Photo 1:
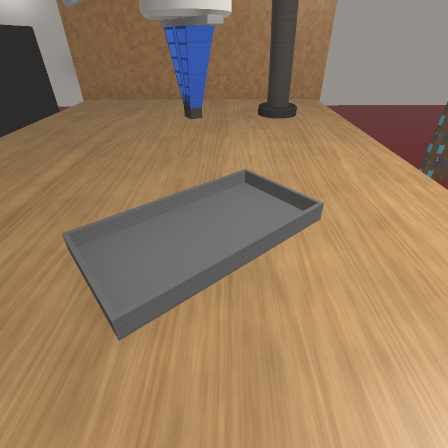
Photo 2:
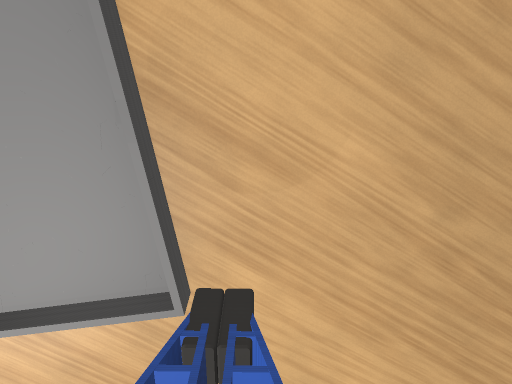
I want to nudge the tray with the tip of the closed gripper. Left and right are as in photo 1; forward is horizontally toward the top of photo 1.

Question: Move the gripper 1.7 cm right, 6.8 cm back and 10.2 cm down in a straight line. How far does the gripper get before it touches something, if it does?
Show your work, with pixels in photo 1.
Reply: Path of the gripper's tip: [193, 117] to [209, 230]
Height above the table: 8.1 cm to -2.2 cm
After 7.6 cm, a finger hits the tray at [196, 186].
Answer: About 7.6 cm
